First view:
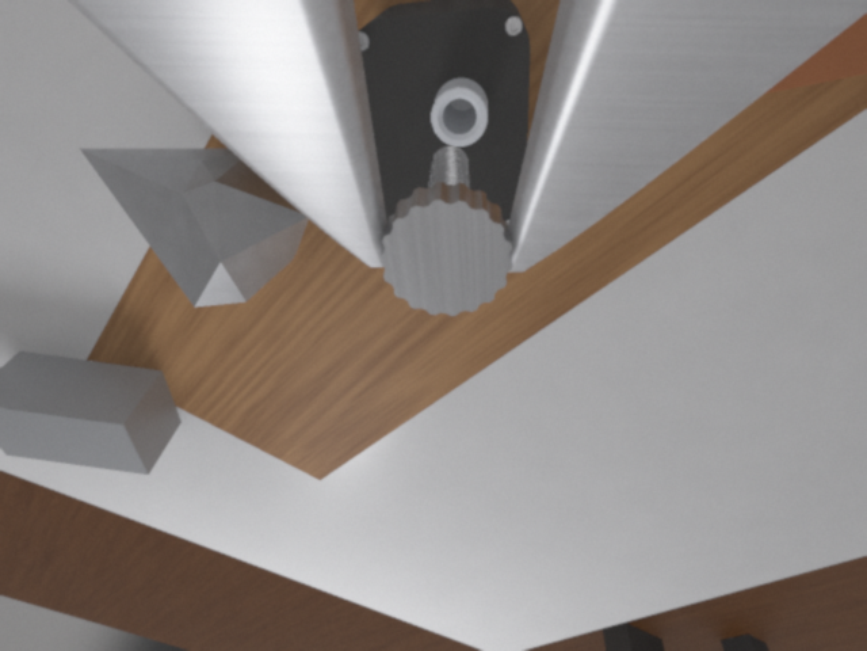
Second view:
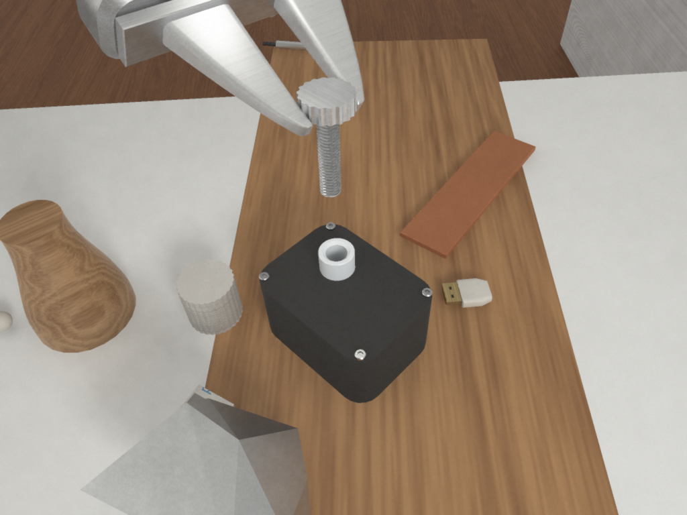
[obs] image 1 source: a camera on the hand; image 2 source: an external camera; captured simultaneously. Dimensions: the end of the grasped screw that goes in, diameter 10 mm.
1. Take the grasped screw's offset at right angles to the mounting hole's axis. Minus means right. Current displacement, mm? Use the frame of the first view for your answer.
0.8 mm
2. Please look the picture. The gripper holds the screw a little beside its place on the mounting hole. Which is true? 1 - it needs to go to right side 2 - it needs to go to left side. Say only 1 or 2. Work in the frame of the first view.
1
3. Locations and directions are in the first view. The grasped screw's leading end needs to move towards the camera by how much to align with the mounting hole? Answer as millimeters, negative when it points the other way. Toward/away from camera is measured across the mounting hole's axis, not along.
-0.4
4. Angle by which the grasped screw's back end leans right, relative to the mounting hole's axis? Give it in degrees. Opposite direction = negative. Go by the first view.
+2.4
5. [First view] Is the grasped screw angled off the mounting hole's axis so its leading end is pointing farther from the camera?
yes
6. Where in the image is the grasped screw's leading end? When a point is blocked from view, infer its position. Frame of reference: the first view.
(449, 164)
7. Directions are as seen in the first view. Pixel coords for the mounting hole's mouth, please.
(459, 118)
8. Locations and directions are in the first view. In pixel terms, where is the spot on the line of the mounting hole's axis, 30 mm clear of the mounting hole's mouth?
(454, 149)
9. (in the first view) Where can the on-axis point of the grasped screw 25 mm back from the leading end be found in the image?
(448, 203)
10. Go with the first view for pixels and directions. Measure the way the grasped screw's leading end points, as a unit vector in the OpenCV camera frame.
[0.04, -0.62, 0.78]
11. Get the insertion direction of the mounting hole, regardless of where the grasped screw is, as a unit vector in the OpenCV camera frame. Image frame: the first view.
[0.09, -0.64, 0.77]
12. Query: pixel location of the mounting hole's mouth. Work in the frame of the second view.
(336, 251)
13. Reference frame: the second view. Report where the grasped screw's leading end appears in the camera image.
(330, 191)
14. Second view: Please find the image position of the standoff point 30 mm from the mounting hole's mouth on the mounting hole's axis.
(333, 209)
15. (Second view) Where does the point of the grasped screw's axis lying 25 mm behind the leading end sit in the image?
(328, 146)
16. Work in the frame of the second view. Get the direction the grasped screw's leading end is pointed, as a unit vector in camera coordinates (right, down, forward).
[0.02, 0.69, 0.72]
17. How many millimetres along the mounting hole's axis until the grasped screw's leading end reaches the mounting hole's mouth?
42.1 mm
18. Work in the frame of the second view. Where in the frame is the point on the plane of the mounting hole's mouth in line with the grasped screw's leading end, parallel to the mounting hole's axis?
(334, 251)
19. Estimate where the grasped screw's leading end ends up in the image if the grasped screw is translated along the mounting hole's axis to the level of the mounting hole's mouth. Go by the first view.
(457, 116)
